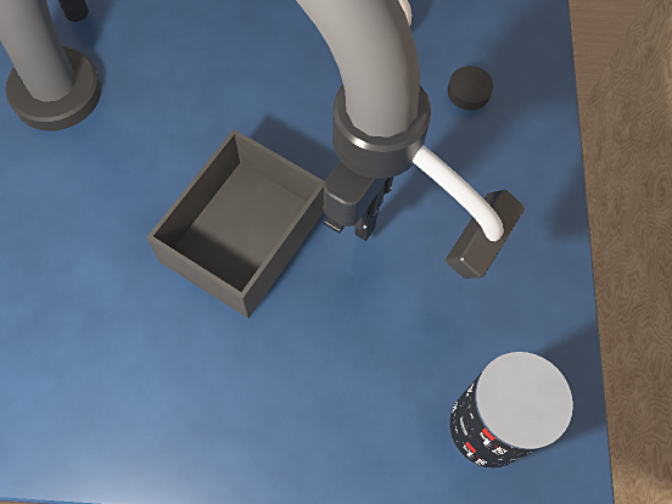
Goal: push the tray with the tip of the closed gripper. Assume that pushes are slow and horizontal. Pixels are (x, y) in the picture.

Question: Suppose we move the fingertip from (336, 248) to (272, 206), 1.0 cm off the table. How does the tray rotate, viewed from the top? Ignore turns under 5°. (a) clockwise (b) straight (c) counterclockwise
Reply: c
